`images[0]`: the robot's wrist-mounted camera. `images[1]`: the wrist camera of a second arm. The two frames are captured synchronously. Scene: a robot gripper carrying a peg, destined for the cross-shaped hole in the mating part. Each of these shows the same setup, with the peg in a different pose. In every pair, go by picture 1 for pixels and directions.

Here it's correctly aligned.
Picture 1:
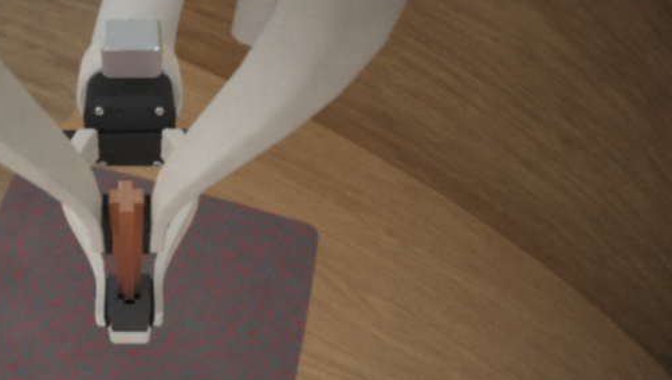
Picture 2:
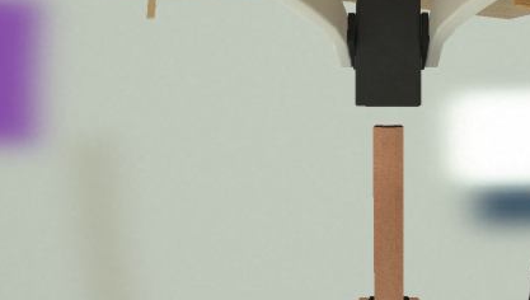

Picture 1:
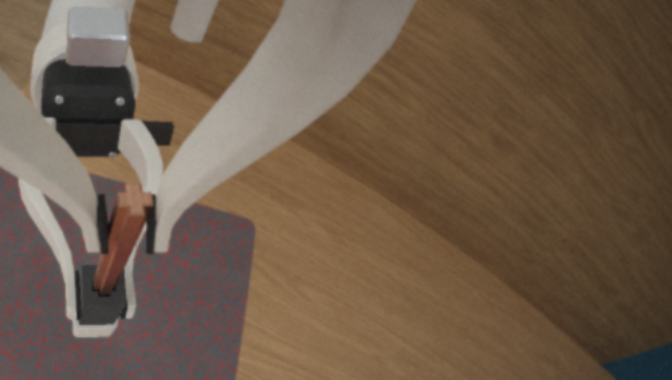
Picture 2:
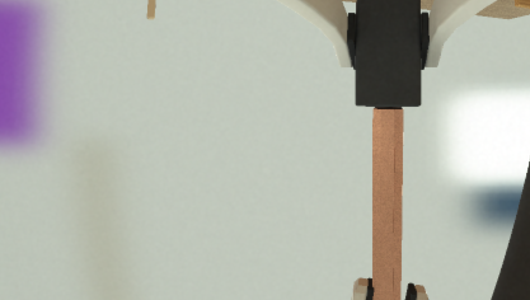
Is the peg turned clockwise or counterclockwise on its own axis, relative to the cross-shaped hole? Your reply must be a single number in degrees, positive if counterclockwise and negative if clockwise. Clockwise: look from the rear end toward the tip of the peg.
+2
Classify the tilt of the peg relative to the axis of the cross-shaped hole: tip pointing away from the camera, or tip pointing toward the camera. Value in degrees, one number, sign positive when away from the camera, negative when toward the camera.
+2
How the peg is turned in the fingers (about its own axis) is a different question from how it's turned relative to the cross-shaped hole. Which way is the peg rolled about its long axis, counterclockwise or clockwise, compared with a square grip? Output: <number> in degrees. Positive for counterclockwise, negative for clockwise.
+5
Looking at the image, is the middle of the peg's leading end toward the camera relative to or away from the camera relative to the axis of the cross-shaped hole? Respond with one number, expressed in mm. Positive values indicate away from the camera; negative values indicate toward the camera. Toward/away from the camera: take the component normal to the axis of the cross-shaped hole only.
0.0
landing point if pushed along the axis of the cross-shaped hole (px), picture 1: [104, 284]

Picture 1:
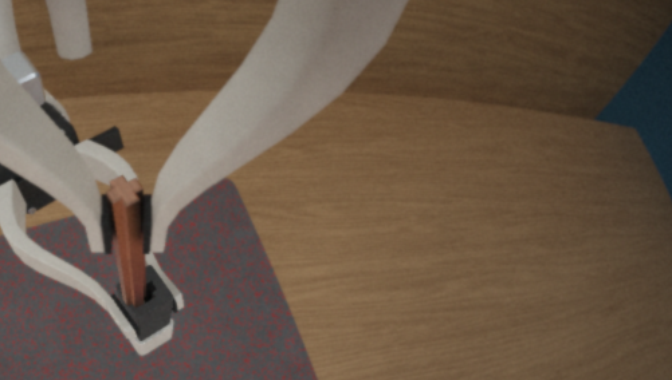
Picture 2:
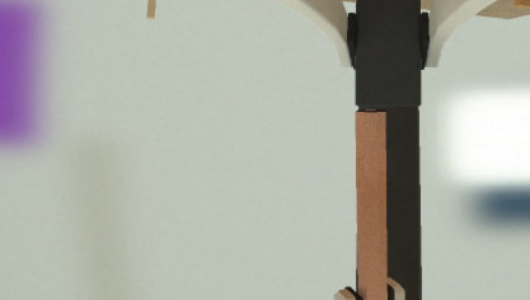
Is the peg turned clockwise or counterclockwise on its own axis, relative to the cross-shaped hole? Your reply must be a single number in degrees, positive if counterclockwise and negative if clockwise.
-3
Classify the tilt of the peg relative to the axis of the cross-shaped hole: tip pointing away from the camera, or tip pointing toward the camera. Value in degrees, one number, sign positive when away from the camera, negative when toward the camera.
0
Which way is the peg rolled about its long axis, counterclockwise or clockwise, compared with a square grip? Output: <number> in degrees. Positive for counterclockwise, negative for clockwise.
+29
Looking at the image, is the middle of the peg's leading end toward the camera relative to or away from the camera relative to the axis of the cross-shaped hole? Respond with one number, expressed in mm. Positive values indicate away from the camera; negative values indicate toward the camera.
-3.0
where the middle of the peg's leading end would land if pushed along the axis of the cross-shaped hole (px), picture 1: [134, 298]

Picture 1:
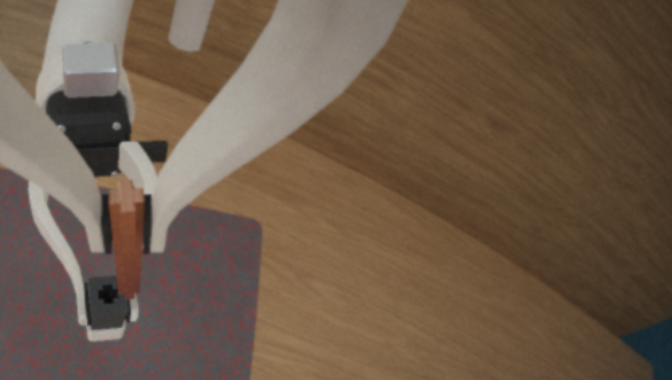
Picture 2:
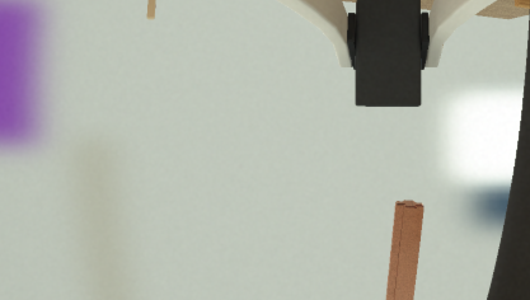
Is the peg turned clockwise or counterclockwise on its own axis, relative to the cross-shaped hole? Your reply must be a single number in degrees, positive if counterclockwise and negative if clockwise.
-2
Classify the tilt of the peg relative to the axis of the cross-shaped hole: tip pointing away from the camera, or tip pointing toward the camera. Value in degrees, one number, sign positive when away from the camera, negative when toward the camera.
+2
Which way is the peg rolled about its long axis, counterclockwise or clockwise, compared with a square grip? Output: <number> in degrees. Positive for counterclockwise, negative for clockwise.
+4
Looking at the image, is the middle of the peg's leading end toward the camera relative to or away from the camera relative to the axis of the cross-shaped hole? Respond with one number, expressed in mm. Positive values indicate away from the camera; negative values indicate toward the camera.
-5.1
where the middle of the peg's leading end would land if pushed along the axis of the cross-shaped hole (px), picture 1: [123, 308]

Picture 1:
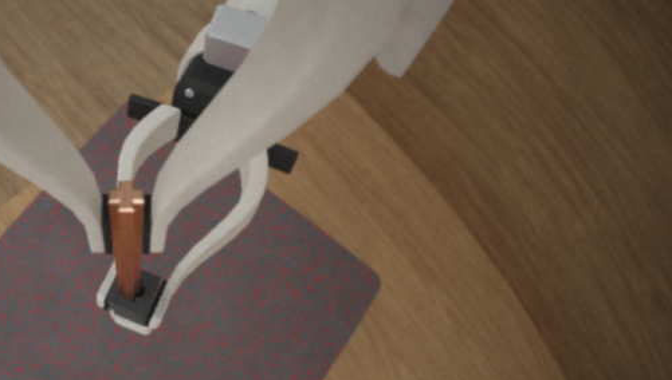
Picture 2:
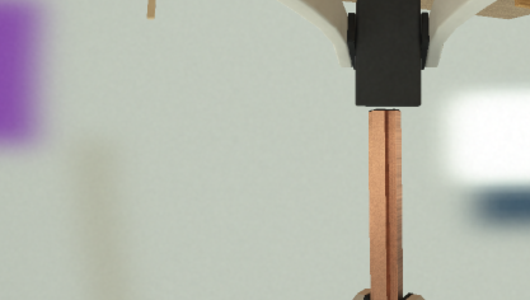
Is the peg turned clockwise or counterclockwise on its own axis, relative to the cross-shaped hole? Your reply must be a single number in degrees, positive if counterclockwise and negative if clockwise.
+23
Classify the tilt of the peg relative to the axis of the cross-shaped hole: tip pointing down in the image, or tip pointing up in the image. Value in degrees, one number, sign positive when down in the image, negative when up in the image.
+5
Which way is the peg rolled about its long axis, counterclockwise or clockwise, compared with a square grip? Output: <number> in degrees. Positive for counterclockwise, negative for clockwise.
0
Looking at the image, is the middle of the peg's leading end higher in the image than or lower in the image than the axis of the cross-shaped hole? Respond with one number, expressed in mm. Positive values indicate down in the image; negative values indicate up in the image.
+0.7
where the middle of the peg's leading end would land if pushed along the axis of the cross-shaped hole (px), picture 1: [129, 290]
